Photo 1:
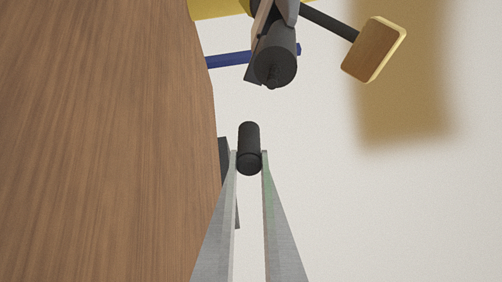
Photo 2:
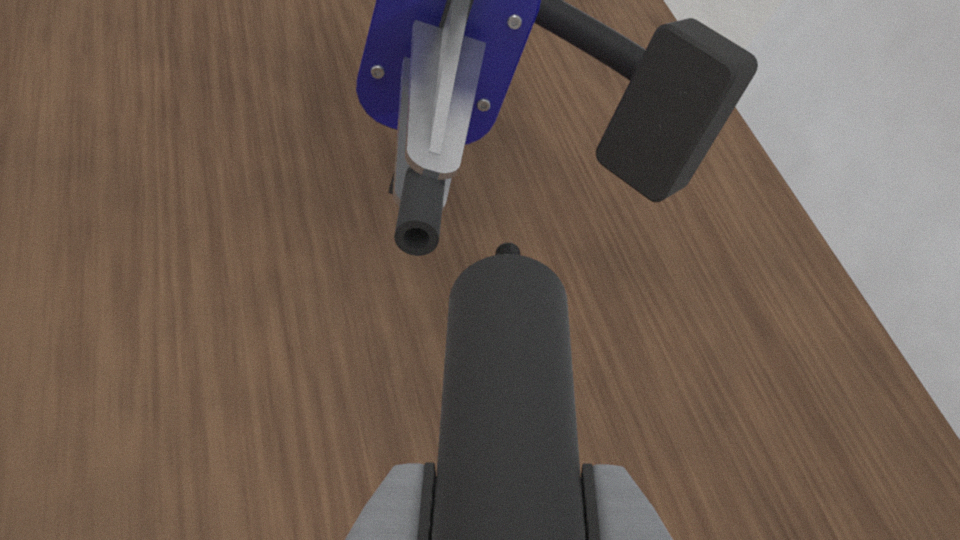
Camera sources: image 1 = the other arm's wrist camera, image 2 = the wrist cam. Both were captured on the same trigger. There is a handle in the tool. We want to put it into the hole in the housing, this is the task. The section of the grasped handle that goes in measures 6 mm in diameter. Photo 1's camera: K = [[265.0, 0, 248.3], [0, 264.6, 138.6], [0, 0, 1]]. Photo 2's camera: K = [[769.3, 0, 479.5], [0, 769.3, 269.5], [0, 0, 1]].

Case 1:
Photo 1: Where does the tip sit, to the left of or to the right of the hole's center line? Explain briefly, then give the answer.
Tip at (271, 84), hole at (248, 129)
Gap along the axis ≈ 10.5 mm
Pushed straight in, it lands at (273, 95)
Its miss has a component of 26.2 px to the right
Scale that way ≈ 2.05 px/mm
Offset = 26.2 / 2.05 = 12.8 mm
Answer: right
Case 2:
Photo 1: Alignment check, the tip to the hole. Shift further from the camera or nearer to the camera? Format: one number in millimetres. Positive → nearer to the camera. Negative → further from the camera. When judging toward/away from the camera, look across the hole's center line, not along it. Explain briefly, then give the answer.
Photo 1: tip at (271, 84), hole at (248, 129)
Photo 2: tip at (507, 252), hole at (416, 238)
Let g be the gap along the axis, d the offset away from photo 1's camera, and s the offset to the right in photo 1
s ≈ 12.8 mm
In photo 1 it looks 22.2 mm out along the axis: 0.61 g - 0.79 d + 0.06 s = 22.2
In photo 2 it looks 21.4 mm across the axis (right is positive): -0.97 d + 0.23 s = 21.4
Solving: g = 10.5 mm, d = -19.0 mm
Answer: -19.0
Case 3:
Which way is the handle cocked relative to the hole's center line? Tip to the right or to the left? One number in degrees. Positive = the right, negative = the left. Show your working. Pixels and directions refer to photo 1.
Tip at (271, 84)
50 mm back along its center line: (278, 52)
If it were straight, that would be at (266, 47)
The difference has a component of 11.7 px to the right
At about 1.56 px/mm, that's 11.7 / 1.56 = 7.5 mm
Its back end leans asin(7.5 / 50) = 9° that way, so its tip points to the left
Answer: -9
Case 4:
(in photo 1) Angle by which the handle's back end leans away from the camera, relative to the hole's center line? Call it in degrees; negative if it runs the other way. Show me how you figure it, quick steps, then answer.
Tip at (271, 84)
50 mm back along its center line: (278, 52)
If it were straight, that would be at (266, 47)
The difference has a component of 5.3 px further from the camera
At about 1.53 px/mm, that's 5.3 / 1.53 = 3.5 mm
Its back end leans asin(3.5 / 50) = 4° that way, so its tip points nearer to the camera
Answer: 4
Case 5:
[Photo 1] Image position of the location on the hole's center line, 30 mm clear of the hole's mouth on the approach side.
(248, 99)
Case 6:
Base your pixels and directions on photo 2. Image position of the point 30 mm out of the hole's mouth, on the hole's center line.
(404, 323)
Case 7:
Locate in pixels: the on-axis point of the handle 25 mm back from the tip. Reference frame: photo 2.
(508, 312)
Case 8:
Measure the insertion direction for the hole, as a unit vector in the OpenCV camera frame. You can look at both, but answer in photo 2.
[0.02, -0.65, 0.76]
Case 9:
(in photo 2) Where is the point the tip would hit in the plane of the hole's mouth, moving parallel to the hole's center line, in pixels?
(507, 225)
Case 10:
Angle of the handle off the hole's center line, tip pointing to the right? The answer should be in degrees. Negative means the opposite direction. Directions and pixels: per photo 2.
1
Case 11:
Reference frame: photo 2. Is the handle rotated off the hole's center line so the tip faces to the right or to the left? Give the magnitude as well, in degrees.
1 deg right
